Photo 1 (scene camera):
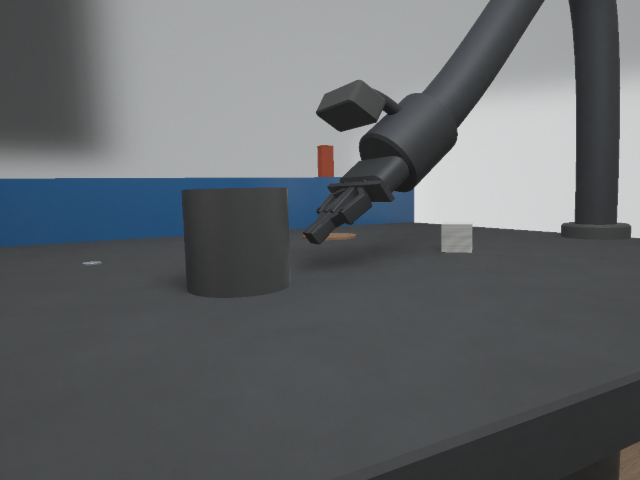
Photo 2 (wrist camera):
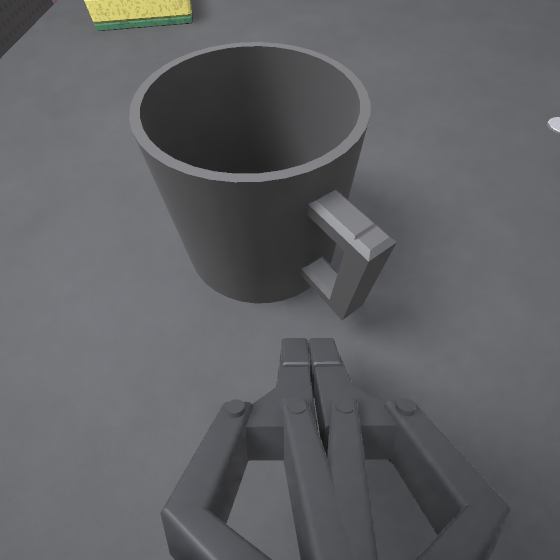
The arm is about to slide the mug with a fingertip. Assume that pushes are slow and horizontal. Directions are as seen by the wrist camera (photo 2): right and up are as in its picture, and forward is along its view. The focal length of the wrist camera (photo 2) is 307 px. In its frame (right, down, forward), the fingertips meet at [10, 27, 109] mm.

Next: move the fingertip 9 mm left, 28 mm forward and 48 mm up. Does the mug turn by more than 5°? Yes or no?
No

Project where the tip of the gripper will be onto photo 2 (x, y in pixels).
[281, 232]

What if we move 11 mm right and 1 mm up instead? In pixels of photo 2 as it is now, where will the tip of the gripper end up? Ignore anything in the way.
[338, 352]

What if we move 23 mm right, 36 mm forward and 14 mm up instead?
[348, 307]
